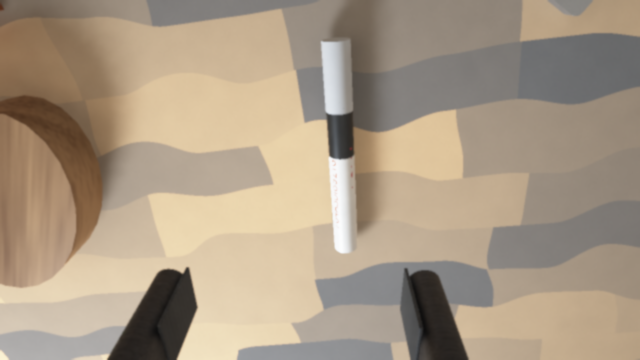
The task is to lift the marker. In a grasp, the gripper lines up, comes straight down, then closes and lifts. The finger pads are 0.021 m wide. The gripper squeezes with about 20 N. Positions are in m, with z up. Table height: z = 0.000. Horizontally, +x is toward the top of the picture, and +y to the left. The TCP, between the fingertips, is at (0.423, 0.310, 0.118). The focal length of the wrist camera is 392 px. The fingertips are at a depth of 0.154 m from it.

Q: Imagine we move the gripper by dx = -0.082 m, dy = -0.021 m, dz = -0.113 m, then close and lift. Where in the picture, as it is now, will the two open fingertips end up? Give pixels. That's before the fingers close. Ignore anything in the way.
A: (284, 264) and (394, 265)

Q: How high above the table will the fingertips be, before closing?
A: 0.005 m

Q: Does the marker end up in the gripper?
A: No
